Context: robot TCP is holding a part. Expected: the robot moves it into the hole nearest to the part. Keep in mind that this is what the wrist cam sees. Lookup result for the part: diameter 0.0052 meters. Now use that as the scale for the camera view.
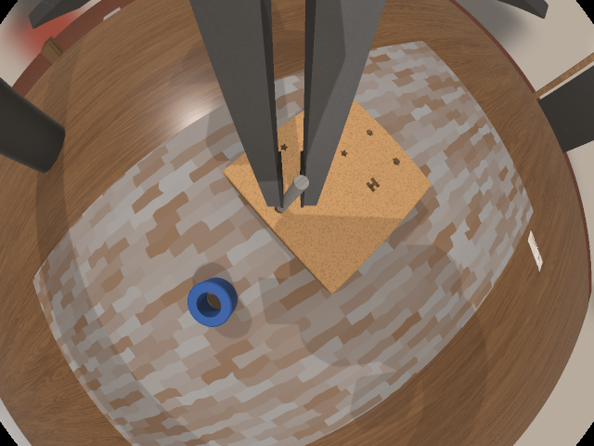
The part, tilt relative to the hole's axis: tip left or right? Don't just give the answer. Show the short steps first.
Tip at (281, 207)
30 mm back along its center line: (293, 192)
If it were straight, that would be at (283, 192)
The difference has a component of 9.9 px right
At about 2.54 px/mm, that's 9.9 / 2.54 = 3.9 mm
Its upper end leans asin(3.9 / 30) = 7° that way, so its tip points left
=> left
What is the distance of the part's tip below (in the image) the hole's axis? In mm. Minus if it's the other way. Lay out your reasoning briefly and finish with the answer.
Tip at (281, 207), hole at (279, 207)
Gap along the axis ≈ 2.7 mm
Pushed straight in, it lands at (281, 207)
Its miss has a component of 0.1 px up in the image
Scale that way ≈ 1.83 px/mm
Offset = 0.1 / 1.83 = 0.1 mm
=> -0.1
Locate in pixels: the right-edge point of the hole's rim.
(285, 208)
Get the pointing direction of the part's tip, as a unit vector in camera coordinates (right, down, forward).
[-0.22, 0.12, 0.97]
